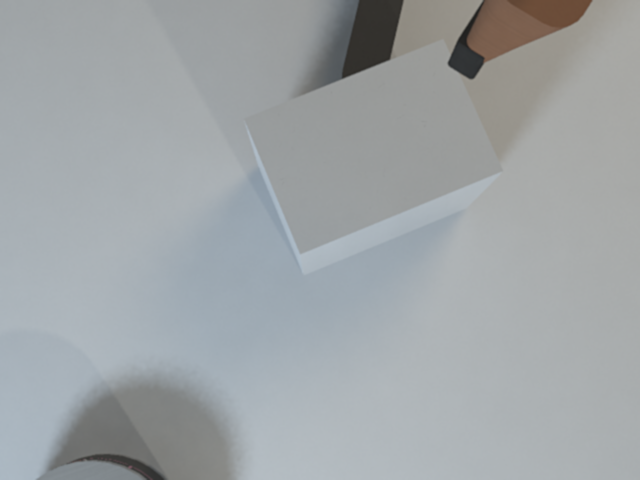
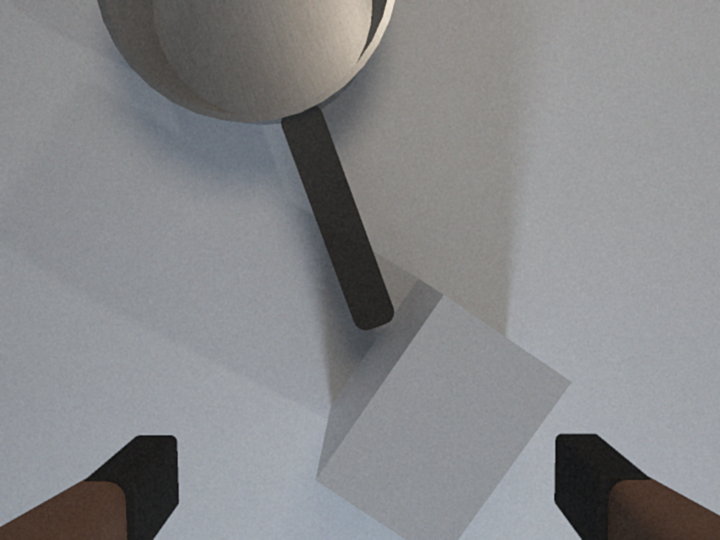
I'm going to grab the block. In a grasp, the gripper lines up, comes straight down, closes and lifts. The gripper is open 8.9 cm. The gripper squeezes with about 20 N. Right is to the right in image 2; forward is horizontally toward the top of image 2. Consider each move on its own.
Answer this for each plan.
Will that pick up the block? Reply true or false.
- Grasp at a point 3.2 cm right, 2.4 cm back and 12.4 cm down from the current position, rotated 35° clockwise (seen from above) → true
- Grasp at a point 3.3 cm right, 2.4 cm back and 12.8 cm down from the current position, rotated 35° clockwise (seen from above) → true
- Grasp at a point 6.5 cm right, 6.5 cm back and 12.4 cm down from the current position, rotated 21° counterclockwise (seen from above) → false
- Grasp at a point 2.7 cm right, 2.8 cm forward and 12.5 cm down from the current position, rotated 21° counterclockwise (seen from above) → false
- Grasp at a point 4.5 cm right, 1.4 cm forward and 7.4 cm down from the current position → false
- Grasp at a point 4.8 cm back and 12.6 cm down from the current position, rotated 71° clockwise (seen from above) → false
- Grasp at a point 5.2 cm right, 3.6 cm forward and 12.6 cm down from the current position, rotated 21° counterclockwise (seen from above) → false
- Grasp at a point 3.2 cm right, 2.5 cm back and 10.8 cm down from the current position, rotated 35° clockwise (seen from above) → true
